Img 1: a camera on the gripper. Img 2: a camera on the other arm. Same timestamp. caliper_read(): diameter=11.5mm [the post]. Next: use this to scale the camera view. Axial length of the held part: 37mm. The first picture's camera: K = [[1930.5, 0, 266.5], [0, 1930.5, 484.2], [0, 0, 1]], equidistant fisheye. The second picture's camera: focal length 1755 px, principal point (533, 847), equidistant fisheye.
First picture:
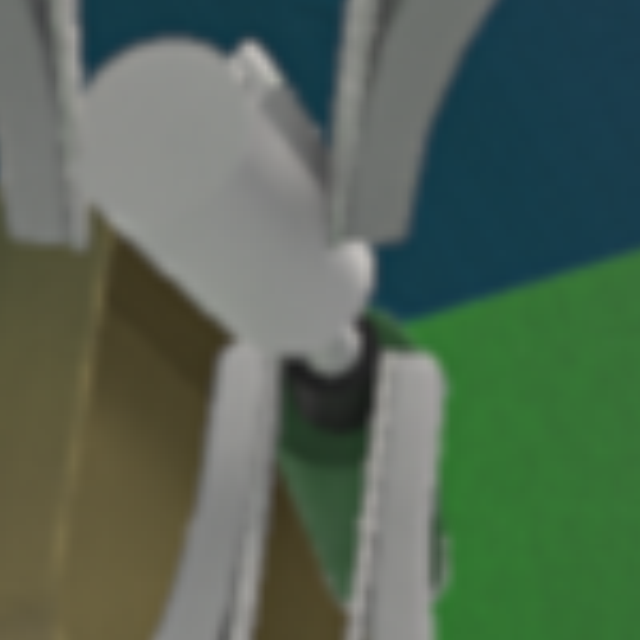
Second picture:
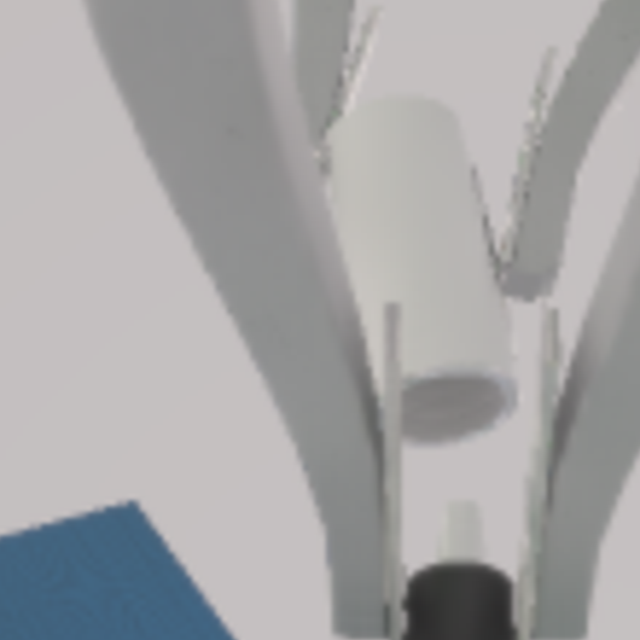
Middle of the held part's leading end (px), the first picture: (293, 279)
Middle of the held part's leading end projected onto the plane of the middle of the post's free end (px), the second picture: (443, 507)
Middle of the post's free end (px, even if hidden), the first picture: (324, 319)
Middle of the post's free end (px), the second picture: (462, 508)
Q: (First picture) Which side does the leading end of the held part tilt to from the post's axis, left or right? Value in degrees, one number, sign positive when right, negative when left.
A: 11
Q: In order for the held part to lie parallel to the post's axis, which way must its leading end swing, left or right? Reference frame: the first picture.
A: Left
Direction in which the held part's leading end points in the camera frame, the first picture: [0.30, 0.22, 0.93]
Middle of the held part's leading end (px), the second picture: (446, 408)
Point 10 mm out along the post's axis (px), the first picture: (315, 285)
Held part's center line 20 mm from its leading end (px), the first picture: (226, 205)
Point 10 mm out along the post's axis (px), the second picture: (464, 424)
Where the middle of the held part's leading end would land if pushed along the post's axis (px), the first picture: (305, 319)
